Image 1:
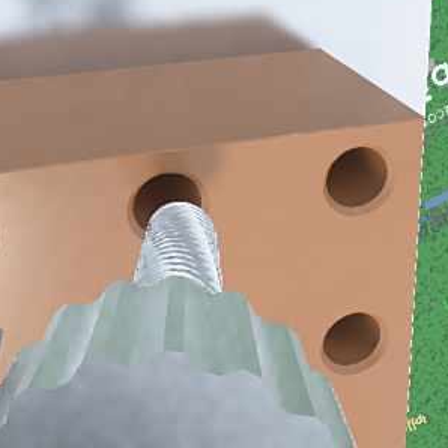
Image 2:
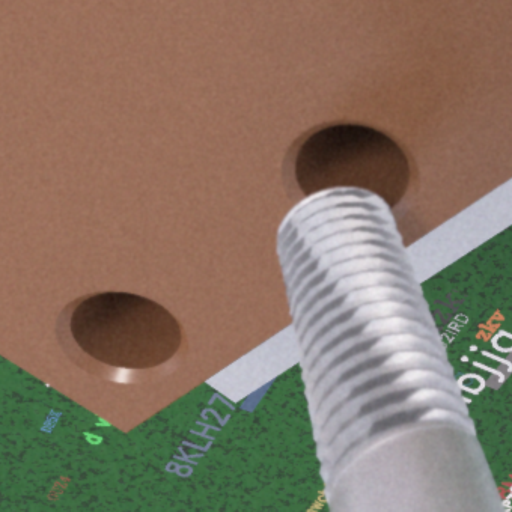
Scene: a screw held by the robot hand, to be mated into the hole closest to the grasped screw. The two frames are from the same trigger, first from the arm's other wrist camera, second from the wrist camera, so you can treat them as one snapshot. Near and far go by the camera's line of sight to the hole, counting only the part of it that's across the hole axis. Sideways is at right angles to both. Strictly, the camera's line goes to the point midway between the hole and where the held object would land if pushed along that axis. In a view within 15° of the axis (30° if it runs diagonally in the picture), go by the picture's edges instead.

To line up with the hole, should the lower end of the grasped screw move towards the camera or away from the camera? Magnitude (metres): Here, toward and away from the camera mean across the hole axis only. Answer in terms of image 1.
0.0001 m away
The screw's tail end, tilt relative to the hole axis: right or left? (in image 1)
Left
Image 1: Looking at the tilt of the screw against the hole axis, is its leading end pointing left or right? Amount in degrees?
8° right
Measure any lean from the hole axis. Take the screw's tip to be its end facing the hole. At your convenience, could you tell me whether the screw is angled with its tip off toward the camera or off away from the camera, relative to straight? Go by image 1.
Away
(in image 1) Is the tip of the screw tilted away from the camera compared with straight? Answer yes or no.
yes
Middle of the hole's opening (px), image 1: (168, 208)
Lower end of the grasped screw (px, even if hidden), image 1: (181, 236)
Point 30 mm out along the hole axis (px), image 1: (190, 275)
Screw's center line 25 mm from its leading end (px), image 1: (178, 275)
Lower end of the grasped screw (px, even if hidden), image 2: (335, 229)
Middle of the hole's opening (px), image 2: (351, 178)
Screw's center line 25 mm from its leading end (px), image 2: (366, 336)
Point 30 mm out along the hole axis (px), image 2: (320, 285)
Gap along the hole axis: 0.0146 m
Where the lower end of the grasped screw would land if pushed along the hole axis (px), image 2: (349, 182)
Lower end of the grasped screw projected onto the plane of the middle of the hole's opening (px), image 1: (171, 206)
